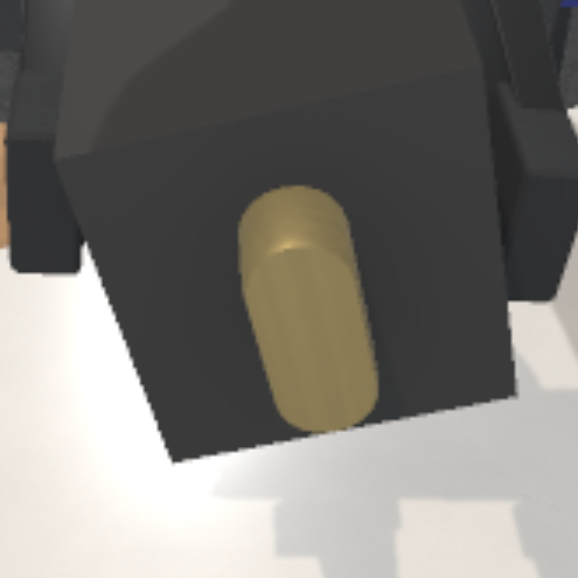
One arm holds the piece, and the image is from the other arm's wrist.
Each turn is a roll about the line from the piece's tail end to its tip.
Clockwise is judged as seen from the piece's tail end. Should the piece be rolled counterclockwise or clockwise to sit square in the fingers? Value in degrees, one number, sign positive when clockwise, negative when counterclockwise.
-18
